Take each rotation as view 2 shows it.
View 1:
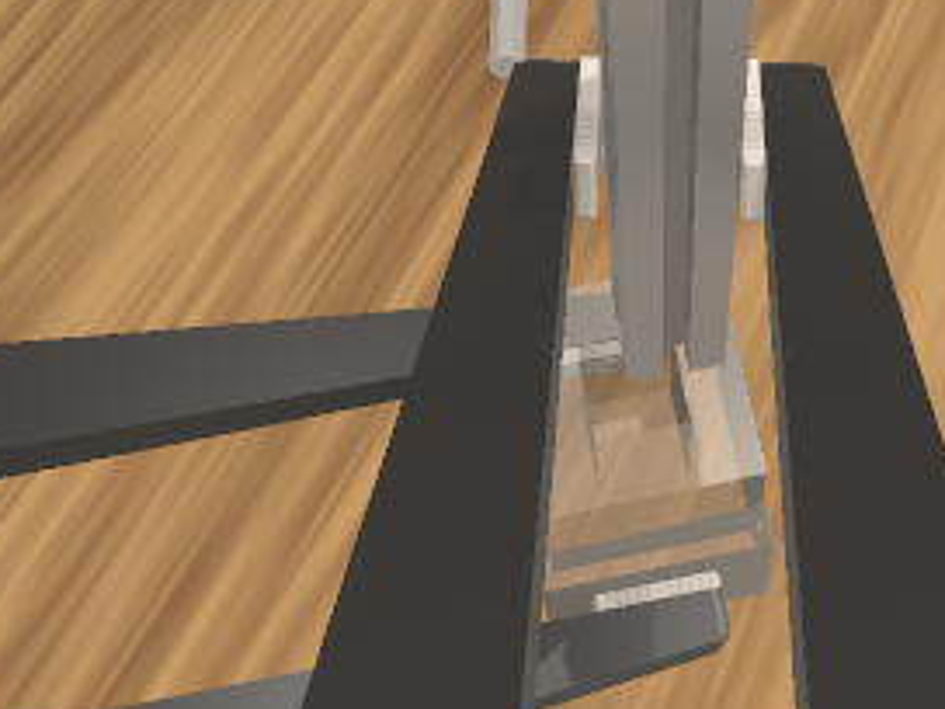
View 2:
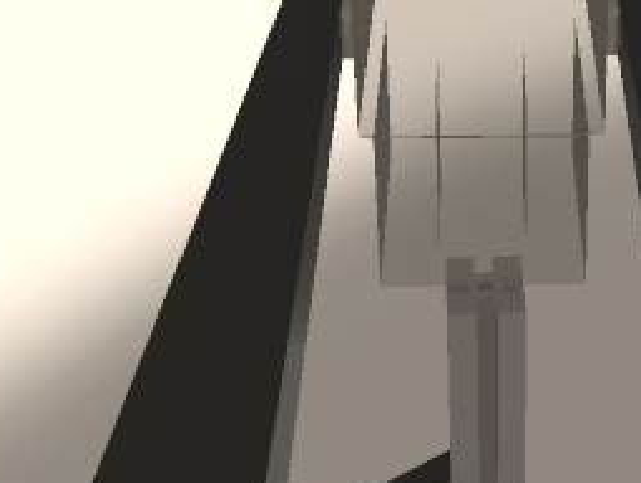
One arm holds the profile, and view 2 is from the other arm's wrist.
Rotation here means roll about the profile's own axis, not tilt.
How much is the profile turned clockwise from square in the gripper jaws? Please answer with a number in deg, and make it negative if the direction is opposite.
10
